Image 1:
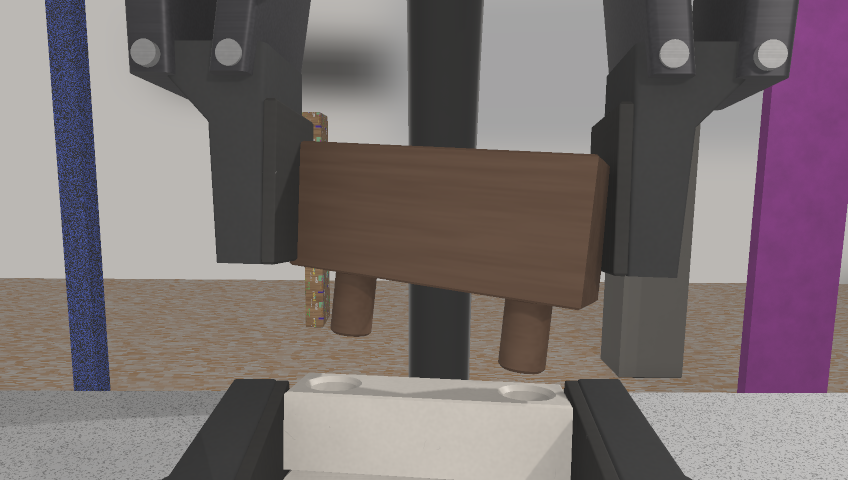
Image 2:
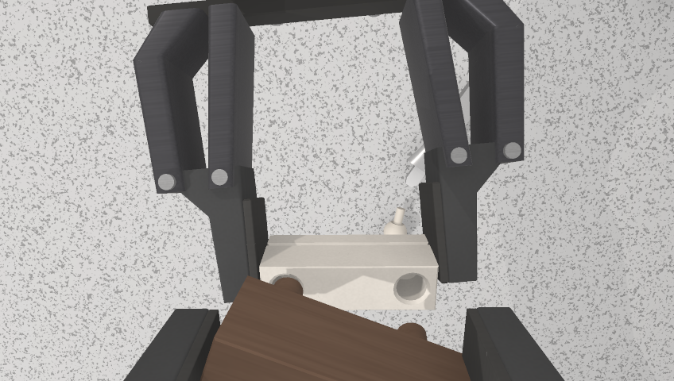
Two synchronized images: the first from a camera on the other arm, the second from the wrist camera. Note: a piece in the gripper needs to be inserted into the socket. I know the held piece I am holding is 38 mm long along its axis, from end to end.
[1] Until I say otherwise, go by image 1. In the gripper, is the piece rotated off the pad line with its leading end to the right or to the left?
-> left
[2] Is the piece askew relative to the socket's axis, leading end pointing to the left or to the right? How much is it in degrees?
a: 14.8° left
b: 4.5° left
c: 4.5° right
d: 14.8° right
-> b
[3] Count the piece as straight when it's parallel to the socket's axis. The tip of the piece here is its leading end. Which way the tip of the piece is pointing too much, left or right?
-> It points too much to the left.
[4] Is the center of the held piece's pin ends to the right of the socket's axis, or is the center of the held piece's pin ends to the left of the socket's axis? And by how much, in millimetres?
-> 0.0 mm
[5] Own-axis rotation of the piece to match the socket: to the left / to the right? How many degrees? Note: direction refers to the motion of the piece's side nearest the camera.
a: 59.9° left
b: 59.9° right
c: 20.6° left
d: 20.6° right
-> d
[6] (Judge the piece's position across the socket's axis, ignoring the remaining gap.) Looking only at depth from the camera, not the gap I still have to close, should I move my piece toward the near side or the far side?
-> Toward the near side.
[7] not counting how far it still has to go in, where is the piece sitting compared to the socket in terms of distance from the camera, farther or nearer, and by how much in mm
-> farther, 3.3 mm
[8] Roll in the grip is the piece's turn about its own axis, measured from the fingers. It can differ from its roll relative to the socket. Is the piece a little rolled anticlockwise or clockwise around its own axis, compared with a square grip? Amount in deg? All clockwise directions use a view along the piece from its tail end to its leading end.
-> clockwise, 20.6°
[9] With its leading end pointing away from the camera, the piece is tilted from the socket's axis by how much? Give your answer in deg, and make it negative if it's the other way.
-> 0.7
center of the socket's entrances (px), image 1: x=429, y=387
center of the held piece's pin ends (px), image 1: x=430, y=349
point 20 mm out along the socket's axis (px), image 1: x=431, y=282
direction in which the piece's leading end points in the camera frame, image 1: [-0.10, 0.99, 0.05]
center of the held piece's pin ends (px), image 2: x=350, y=311
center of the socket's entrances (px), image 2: x=348, y=289
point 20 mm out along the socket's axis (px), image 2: x=350, y=331
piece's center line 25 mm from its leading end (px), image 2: x=343, y=374
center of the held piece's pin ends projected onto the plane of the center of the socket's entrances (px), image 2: x=349, y=299
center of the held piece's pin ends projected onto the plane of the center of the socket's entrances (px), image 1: x=429, y=383
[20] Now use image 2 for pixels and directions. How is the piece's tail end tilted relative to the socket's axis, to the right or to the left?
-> left
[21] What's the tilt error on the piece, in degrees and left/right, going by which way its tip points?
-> 4.5° right
